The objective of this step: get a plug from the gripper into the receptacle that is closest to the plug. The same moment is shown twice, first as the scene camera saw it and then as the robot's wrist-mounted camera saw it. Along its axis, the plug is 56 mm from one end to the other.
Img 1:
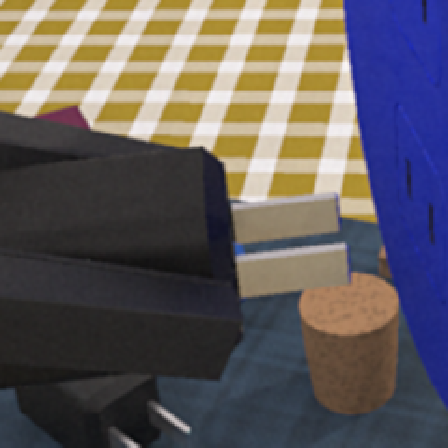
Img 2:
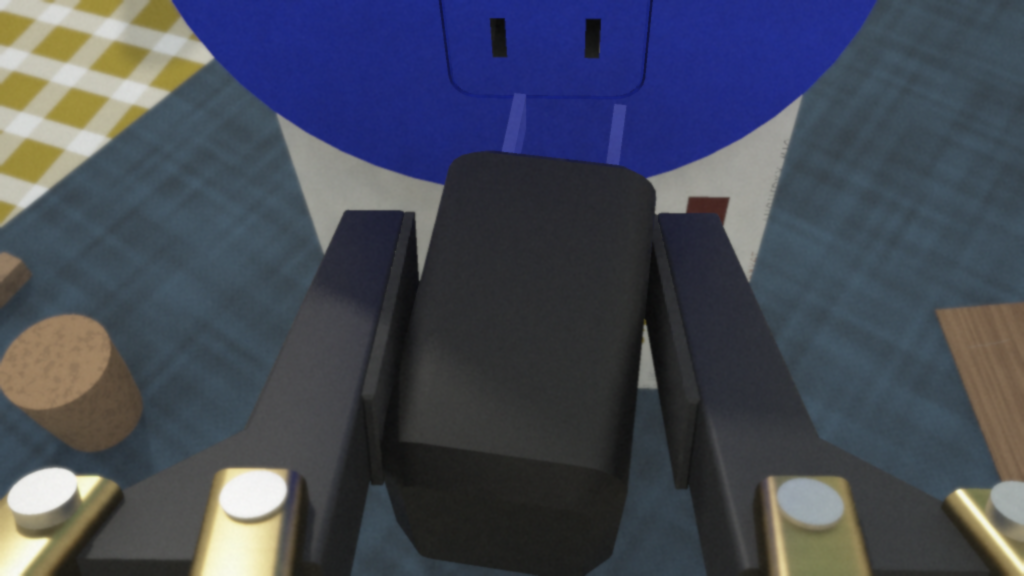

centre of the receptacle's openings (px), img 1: (419, 200)
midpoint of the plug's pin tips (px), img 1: (344, 236)
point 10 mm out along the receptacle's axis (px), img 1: (354, 211)
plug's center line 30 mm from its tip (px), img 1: (141, 261)
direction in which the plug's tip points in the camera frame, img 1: [0.99, -0.11, 0.04]
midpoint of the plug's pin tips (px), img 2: (569, 114)
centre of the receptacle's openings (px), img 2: (545, 38)
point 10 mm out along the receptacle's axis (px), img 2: (542, 90)
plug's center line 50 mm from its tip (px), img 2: (507, 475)
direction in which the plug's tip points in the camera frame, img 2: [0.16, -0.82, 0.54]
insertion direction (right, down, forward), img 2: [0.06, -0.82, 0.56]
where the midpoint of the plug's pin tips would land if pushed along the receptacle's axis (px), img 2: (571, 48)
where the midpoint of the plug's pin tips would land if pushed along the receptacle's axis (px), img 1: (426, 222)
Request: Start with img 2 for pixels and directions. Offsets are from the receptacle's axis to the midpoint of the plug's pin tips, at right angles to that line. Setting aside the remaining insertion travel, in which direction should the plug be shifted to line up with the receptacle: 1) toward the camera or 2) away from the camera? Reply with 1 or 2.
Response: 1
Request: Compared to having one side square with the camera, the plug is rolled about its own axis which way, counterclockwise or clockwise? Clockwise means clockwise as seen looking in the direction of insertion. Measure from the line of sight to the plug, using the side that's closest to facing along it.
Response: counterclockwise
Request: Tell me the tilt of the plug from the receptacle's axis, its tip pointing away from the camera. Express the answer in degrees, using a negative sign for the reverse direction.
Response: -1
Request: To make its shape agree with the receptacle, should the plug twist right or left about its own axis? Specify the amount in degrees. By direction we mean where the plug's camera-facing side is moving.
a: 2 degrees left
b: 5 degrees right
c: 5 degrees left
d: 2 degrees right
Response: a
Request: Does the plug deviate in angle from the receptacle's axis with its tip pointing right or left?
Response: right
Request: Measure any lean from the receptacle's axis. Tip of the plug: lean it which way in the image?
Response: Left
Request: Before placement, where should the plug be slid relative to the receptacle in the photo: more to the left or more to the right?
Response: It should be slid more to the left.
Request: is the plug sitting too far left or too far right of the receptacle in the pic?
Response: too far right
